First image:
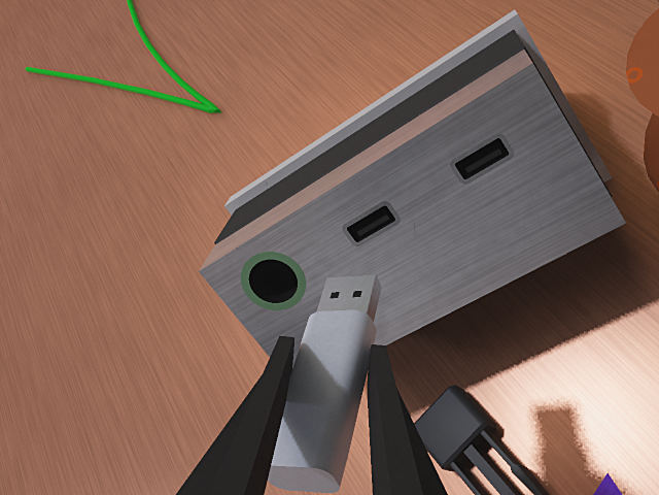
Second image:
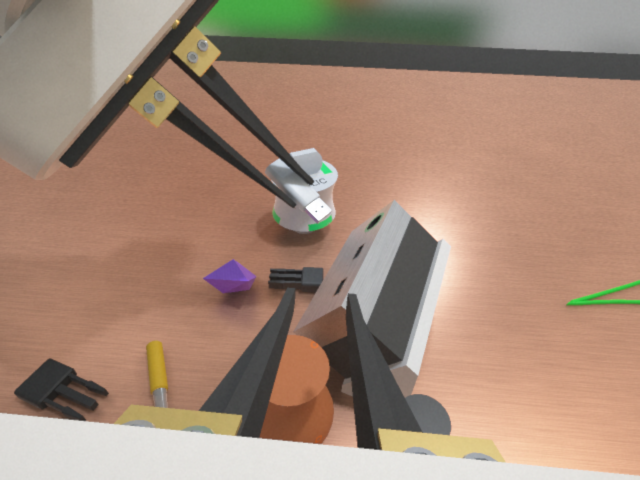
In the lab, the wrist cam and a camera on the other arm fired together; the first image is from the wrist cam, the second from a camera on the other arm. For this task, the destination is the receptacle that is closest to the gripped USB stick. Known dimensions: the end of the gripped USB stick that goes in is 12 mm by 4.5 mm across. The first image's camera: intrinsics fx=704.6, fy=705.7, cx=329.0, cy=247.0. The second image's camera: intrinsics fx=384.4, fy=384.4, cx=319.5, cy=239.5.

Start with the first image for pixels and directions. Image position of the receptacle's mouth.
(371, 224)

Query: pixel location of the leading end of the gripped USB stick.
(354, 282)

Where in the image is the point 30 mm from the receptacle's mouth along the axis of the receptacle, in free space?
(360, 278)

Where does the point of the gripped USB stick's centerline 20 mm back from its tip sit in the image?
(334, 353)

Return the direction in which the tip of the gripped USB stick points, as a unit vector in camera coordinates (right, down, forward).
[0.23, -0.70, 0.68]

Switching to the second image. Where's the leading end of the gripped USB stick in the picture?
(324, 217)

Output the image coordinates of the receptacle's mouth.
(358, 251)

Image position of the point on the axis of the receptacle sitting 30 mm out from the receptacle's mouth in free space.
(324, 219)

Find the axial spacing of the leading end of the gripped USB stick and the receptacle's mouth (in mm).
30.6

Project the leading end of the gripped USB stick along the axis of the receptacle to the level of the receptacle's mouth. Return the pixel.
(359, 249)

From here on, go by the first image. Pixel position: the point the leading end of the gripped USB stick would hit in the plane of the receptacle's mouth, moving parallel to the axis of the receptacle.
(365, 226)

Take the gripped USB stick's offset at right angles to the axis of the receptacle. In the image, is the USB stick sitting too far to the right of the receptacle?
No

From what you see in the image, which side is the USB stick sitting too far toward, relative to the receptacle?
The left

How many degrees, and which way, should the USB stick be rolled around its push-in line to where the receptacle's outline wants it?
20° counterclockwise.

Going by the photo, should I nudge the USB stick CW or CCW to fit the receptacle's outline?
Nudge it 20° CCW.

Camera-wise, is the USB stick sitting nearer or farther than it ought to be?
farther

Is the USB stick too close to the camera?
No.

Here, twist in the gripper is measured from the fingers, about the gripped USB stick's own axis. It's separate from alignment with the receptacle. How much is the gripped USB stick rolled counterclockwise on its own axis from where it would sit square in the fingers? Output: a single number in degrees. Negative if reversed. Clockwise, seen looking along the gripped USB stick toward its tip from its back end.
22

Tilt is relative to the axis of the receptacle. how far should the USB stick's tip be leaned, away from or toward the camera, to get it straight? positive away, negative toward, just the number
+20°

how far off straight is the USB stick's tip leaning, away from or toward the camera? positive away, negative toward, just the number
-20°

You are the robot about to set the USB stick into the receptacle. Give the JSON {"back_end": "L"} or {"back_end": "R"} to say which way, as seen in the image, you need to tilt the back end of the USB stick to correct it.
{"back_end": "R"}

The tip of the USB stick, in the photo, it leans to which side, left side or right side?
right
